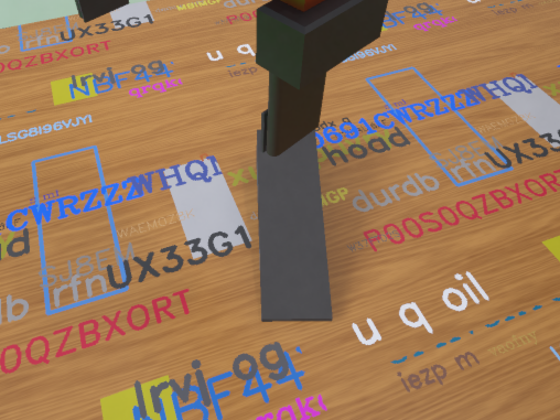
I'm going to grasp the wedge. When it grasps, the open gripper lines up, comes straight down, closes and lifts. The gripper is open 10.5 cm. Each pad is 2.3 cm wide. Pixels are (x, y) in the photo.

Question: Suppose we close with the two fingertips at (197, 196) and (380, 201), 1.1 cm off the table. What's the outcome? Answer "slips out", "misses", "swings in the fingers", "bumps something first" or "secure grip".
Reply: secure grip
